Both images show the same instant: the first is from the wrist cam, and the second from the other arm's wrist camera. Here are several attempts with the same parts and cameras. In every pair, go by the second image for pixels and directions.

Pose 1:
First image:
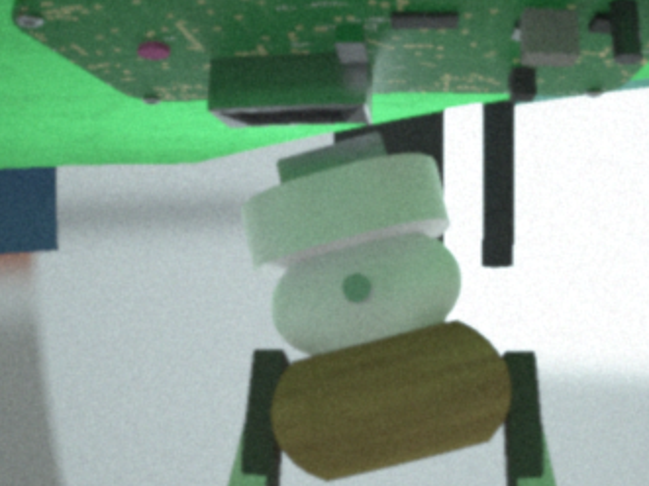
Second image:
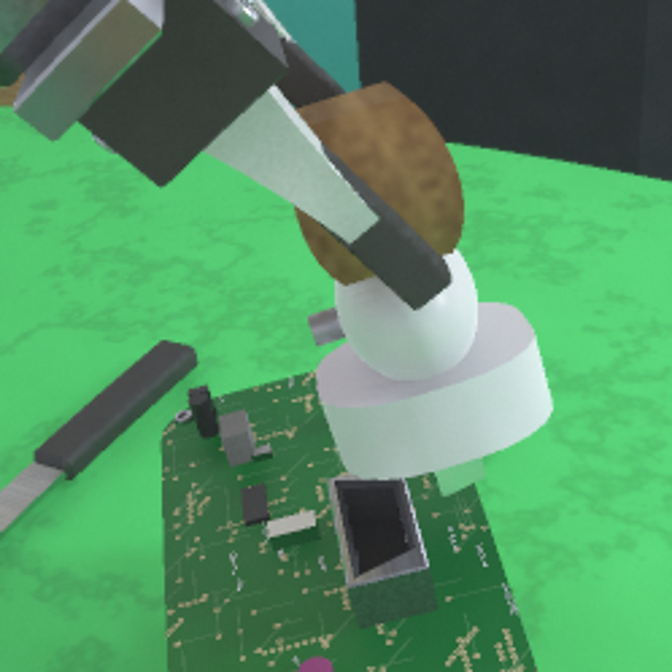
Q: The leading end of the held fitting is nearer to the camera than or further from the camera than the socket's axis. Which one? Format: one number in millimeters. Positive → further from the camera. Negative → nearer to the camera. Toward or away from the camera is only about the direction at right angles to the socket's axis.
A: 6
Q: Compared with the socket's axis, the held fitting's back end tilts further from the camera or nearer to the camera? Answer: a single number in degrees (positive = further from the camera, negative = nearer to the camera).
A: 15
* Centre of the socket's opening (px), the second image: [374, 519]

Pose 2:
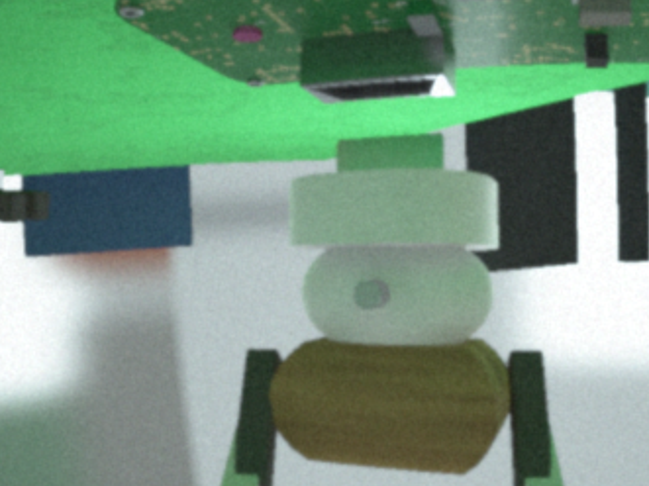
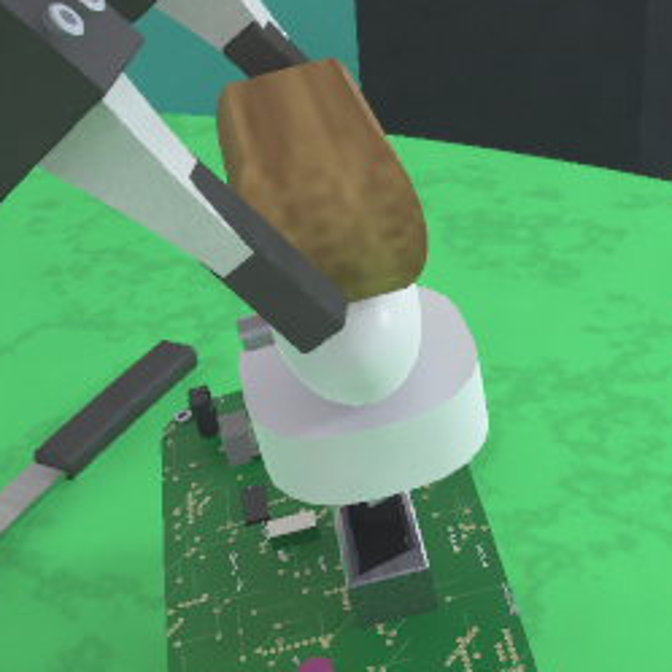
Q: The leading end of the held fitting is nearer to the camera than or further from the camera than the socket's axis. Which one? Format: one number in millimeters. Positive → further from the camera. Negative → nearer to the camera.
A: 2
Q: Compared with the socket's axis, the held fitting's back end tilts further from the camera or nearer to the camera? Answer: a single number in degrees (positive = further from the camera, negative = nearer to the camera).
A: 0
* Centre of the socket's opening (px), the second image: [374, 519]

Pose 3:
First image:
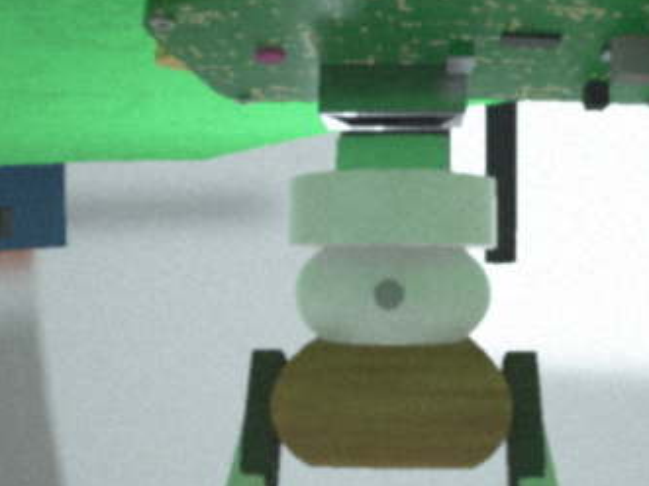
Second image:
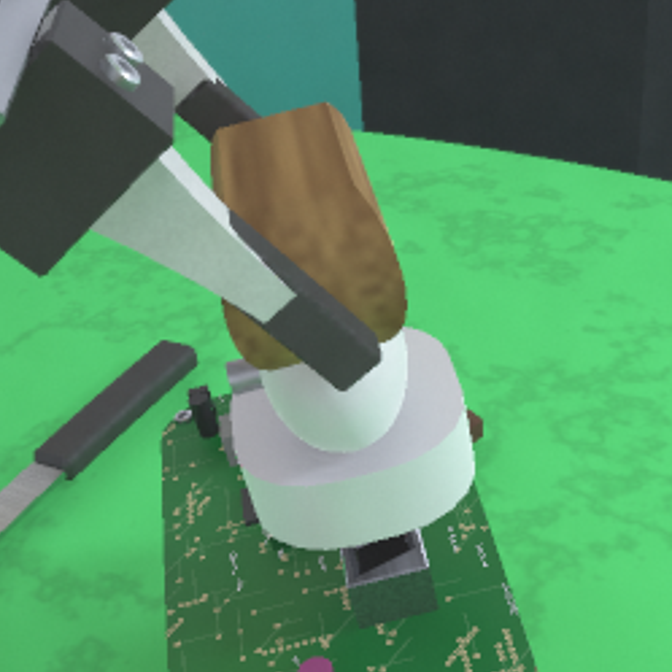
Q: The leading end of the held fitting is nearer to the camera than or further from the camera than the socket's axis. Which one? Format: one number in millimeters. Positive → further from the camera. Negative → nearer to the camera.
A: 0
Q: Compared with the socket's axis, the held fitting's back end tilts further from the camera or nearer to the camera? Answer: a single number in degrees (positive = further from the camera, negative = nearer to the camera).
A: 0
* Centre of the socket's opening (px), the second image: [374, 519]

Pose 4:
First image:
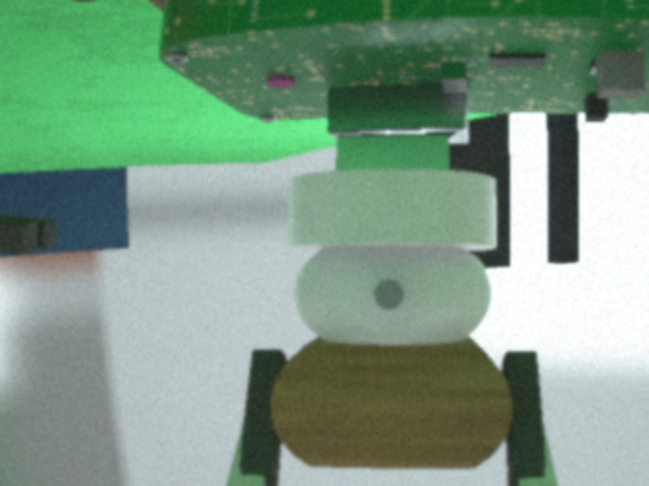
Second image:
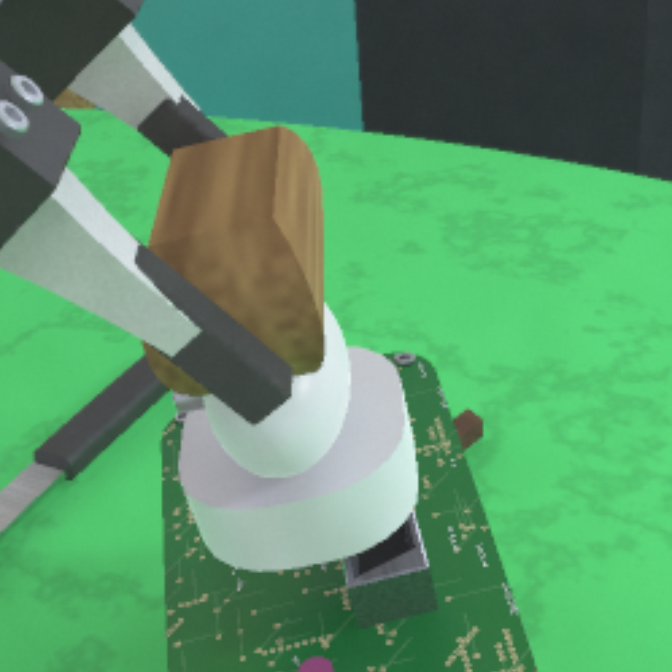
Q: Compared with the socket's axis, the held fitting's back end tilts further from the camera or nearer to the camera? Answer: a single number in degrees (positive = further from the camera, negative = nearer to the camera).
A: 0
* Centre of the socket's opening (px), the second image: [374, 519]

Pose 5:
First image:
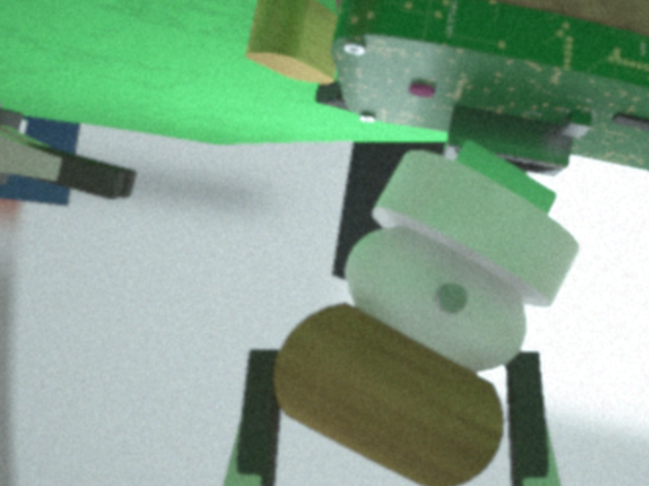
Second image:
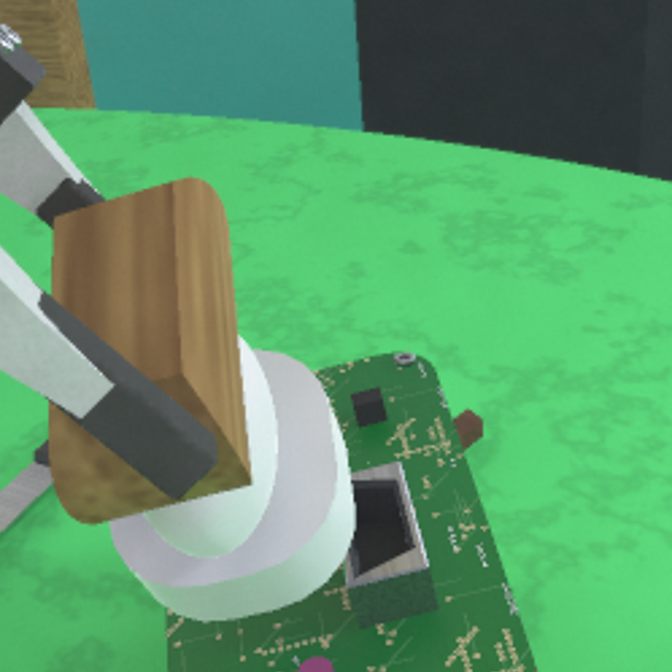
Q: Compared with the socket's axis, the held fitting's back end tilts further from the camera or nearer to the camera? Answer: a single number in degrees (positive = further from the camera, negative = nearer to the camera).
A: -19
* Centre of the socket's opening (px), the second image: [374, 519]
